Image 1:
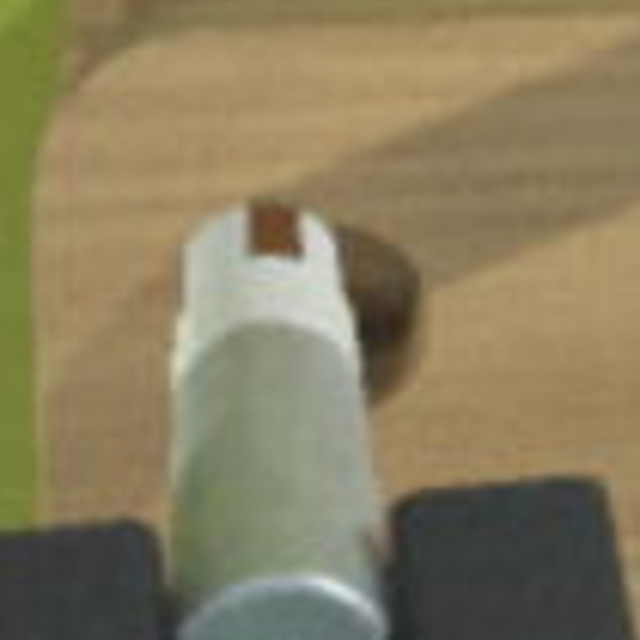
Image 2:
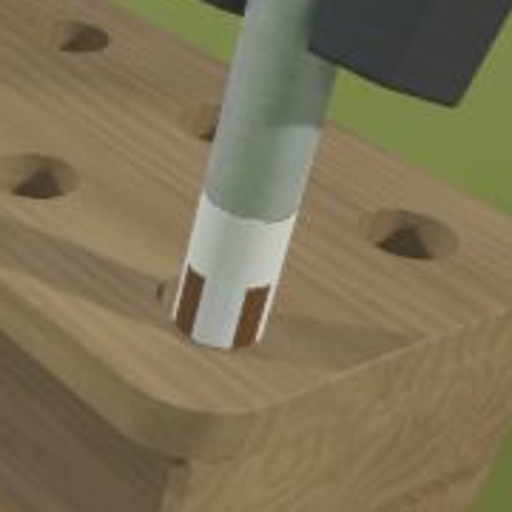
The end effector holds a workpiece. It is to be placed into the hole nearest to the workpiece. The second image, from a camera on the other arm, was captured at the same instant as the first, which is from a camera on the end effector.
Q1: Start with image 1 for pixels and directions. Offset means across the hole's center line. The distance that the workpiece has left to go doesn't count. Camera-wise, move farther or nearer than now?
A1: Farther

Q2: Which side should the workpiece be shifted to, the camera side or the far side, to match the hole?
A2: The far side, 3 mm.

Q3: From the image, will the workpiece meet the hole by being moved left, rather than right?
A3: No

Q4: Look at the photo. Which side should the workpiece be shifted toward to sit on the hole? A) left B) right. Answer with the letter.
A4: B
